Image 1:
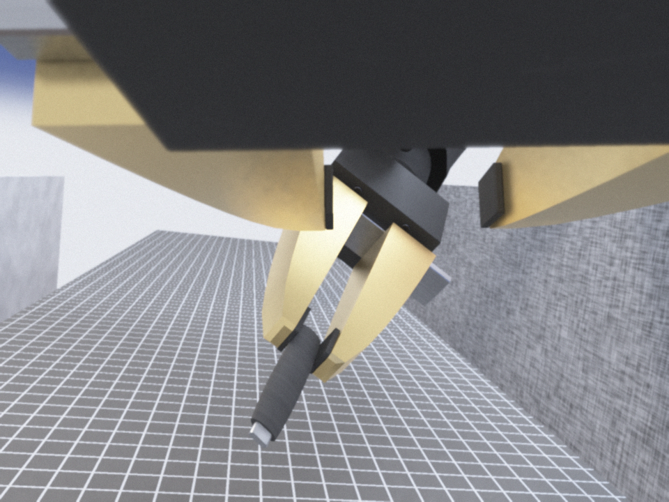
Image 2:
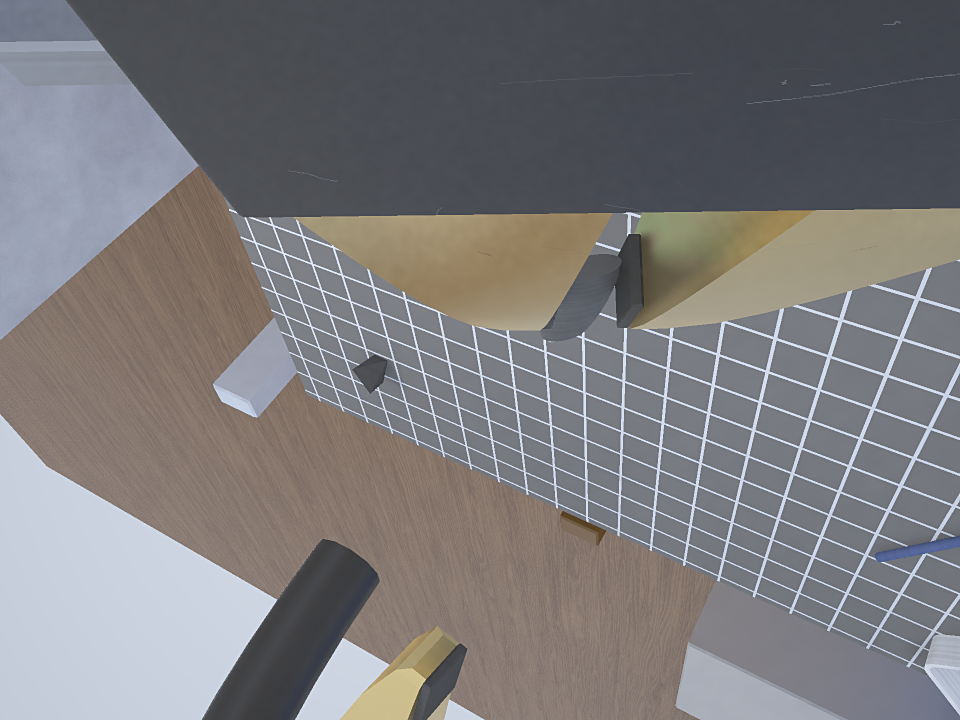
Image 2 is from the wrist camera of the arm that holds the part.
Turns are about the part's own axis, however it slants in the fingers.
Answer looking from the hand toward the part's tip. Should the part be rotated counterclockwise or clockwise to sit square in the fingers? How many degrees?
11° clockwise
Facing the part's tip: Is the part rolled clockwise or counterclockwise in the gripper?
clockwise
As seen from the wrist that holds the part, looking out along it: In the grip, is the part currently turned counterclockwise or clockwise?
counterclockwise
